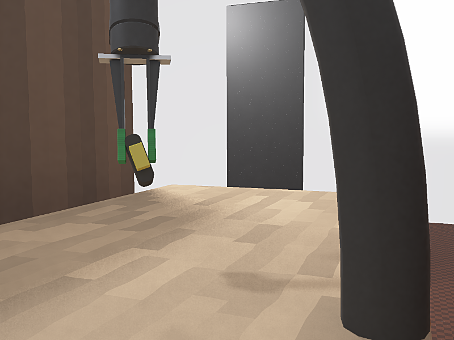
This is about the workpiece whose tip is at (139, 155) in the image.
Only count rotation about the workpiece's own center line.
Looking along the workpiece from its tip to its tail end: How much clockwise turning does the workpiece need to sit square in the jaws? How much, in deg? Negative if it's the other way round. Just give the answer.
19
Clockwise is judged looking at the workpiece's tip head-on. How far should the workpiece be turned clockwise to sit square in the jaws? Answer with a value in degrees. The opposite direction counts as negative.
19
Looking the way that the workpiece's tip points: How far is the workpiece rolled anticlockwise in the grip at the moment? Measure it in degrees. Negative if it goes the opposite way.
-19
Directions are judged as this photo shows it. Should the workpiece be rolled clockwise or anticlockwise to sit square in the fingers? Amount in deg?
19° clockwise
